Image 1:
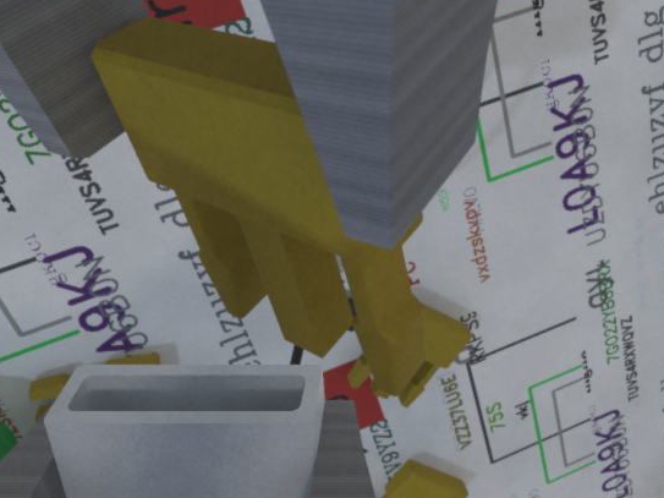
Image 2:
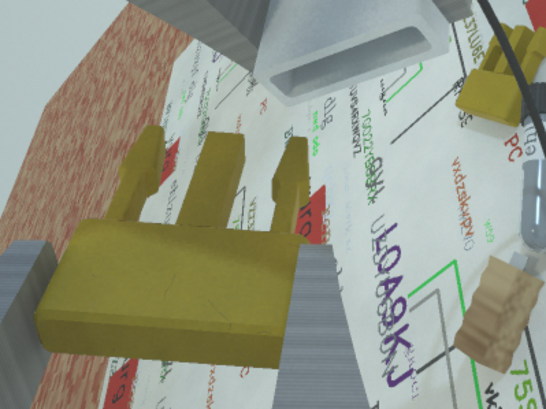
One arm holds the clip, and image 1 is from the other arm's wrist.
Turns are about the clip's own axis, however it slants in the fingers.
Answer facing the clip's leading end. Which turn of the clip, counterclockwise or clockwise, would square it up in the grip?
clockwise

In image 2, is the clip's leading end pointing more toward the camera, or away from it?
away
